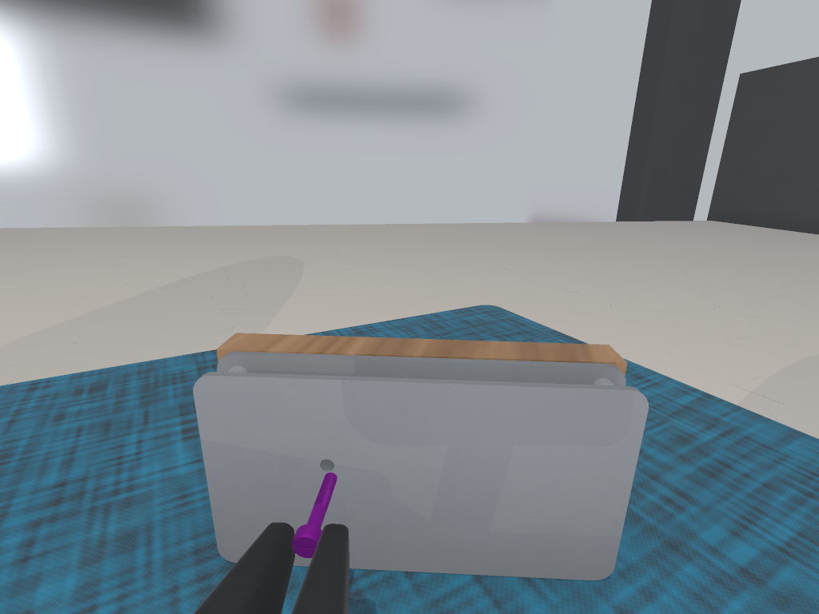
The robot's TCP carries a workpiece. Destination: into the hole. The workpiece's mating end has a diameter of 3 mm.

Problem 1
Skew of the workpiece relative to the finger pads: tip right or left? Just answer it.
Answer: Right
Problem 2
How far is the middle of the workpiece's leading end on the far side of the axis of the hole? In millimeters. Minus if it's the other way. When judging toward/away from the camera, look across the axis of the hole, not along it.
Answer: -0.6
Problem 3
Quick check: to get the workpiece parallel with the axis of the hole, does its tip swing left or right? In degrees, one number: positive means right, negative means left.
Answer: -1.4
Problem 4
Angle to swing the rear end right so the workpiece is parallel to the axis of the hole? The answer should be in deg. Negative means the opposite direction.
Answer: 1.4
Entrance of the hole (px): x=327, y=465
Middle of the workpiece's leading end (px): x=331, y=477
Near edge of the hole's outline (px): x=328, y=459
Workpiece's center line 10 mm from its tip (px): x=319, y=511
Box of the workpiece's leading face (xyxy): [324, 471, 337, 482]
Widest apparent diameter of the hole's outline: 14 px
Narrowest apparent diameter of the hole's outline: 12 px
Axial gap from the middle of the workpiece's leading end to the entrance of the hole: 4.1 mm
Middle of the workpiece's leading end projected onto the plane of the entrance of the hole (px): x=334, y=465
